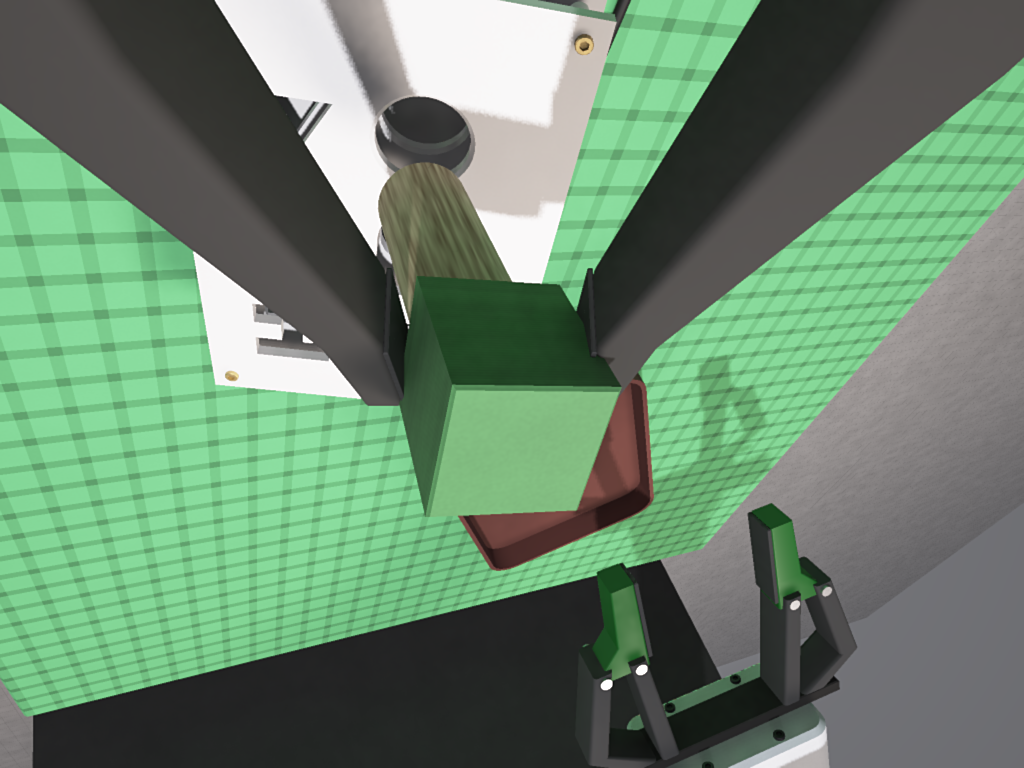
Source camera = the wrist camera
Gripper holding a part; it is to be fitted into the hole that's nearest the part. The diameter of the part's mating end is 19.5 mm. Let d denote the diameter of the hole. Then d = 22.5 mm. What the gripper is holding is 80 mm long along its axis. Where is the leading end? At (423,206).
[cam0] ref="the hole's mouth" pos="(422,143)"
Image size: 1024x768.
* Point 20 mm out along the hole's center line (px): (417,195)

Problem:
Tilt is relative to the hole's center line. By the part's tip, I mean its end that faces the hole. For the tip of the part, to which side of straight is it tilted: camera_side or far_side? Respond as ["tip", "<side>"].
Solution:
["tip", "far_side"]

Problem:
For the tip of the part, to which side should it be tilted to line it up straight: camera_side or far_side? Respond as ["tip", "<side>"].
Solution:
["tip", "camera_side"]
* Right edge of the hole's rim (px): (470,150)

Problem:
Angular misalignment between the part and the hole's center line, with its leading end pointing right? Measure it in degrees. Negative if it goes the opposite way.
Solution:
-12
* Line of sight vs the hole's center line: 32°

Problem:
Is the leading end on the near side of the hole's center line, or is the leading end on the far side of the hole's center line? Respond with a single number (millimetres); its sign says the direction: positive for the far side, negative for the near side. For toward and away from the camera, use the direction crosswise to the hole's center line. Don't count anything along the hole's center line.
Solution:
1.4

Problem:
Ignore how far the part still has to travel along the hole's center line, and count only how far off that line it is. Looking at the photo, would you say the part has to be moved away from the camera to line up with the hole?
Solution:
No
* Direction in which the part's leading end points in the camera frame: [-0.26, -0.60, 0.76]
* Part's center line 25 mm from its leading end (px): (444,261)
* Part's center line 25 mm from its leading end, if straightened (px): (416,284)
